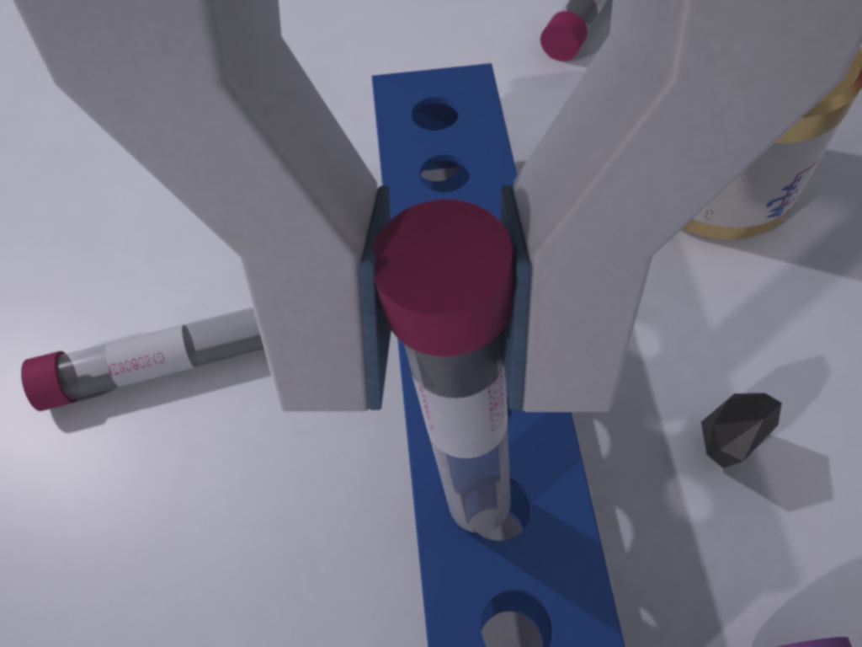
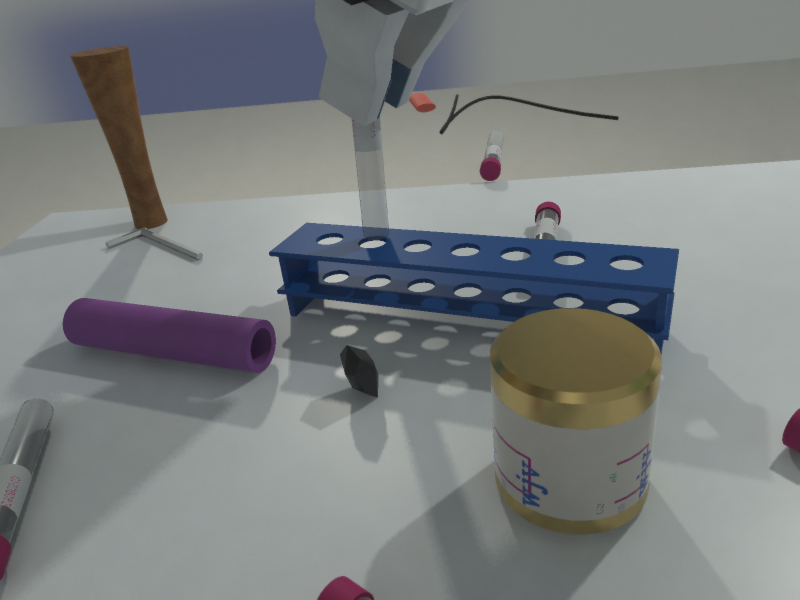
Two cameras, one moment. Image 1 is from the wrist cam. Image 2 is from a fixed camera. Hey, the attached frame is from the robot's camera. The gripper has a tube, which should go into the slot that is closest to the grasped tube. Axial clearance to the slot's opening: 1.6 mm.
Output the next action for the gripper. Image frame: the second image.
Tilt the tube's tail end 2 degrees left and 3 degrees toward the camera, pivoting on its tip. Shift the tube 2.1 mm left and 2.8 mm toward the camera. Then guide it straight in.
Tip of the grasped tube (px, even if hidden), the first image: (479,503)
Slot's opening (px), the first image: (497,507)
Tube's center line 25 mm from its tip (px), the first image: (472,455)
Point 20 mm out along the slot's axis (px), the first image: (502,470)
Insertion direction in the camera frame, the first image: [0.04, 0.52, 0.85]
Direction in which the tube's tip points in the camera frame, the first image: [0.10, 0.52, 0.85]
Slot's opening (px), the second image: (372,242)
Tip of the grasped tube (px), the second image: (376,235)
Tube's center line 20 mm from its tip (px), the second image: (372,192)
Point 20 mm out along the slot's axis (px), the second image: (366,199)
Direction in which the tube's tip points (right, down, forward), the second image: [0.07, 0.90, 0.43]
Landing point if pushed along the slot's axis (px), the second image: (376,239)
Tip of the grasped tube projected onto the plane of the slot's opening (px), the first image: (479,506)

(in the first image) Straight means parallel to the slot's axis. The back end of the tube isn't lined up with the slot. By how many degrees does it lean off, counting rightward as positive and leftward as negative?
-4°
